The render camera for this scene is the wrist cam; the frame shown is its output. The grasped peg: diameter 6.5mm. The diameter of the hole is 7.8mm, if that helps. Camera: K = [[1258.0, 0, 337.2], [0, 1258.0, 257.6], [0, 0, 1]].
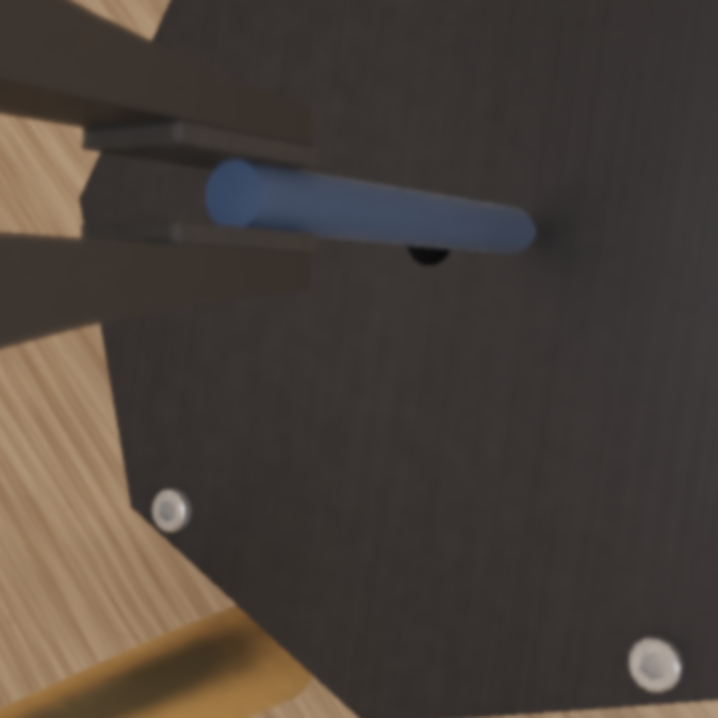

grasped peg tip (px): (521, 232)
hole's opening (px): (429, 239)
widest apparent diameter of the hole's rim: 53 px
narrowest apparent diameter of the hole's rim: 47 px
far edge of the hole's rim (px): (406, 237)
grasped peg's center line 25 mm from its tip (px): (439, 221)
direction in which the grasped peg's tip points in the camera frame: [0.52, 0.03, 0.85]
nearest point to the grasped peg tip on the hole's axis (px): (418, 238)
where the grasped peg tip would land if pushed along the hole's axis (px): (531, 233)
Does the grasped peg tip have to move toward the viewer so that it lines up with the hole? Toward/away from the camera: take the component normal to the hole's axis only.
no
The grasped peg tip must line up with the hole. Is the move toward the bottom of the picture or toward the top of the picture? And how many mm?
3 mm down
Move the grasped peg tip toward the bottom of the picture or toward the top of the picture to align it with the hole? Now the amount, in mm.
3 mm down
